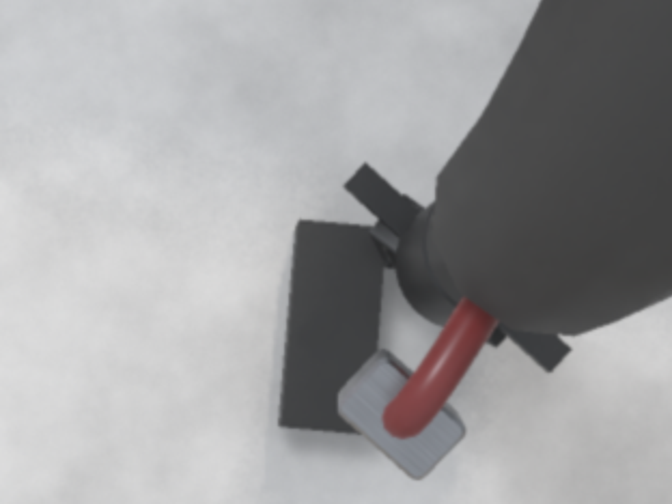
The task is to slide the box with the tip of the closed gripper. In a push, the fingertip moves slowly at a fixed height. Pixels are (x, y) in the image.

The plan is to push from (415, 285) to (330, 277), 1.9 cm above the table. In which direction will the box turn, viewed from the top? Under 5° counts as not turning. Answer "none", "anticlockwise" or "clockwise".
anticlockwise
